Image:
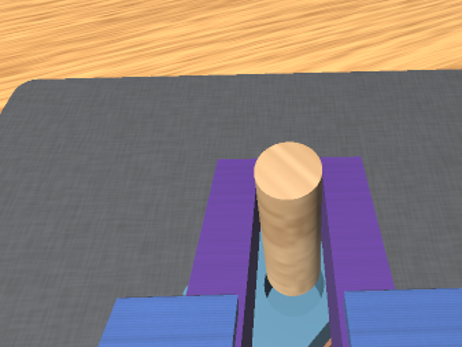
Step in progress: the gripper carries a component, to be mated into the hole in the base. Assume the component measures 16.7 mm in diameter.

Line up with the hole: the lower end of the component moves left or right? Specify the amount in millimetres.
Right, 0.2 mm
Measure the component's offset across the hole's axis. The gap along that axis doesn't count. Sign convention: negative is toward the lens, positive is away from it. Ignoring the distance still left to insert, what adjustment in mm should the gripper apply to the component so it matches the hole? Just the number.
-1.8
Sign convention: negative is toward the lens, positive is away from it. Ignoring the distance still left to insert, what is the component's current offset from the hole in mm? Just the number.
1.8
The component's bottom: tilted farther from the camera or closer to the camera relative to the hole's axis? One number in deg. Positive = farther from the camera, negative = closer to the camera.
-3
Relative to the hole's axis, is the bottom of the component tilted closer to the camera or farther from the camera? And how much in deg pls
Closer, 3°
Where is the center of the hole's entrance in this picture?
(294, 282)
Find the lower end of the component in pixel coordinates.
(293, 266)
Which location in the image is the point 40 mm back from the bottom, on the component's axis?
(289, 188)
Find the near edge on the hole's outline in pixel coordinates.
(294, 316)
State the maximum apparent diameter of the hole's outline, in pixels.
65 px
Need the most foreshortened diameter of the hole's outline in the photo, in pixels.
60 px
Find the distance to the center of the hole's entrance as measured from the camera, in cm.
16.3 cm
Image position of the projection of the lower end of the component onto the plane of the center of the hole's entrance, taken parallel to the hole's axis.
(293, 276)
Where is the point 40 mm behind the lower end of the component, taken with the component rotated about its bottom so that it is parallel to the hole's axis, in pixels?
(293, 196)
